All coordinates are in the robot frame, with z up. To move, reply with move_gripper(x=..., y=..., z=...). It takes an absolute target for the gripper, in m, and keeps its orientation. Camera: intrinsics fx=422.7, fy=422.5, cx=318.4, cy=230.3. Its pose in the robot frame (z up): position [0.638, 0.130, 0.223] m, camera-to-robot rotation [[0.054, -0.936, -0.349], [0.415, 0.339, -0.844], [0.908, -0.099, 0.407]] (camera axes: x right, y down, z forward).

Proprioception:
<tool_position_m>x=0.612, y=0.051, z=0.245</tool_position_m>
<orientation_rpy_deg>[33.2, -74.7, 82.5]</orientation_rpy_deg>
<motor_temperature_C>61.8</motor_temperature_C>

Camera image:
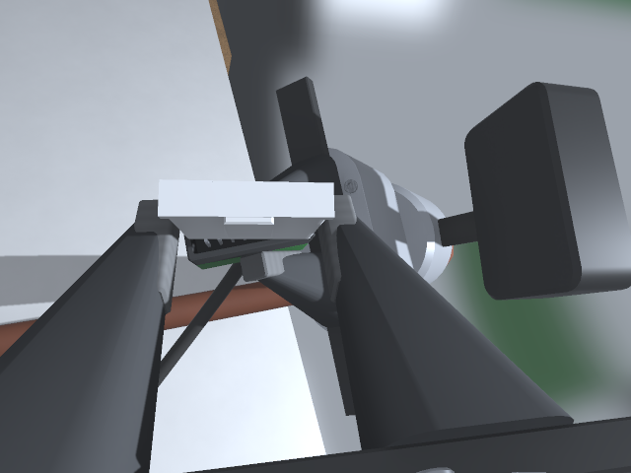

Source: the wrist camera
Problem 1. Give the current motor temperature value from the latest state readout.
61.8 C
